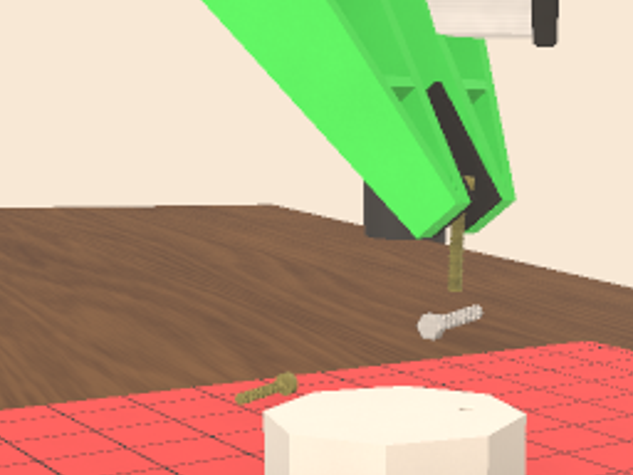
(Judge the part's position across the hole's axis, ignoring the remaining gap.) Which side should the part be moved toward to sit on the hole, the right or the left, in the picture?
right
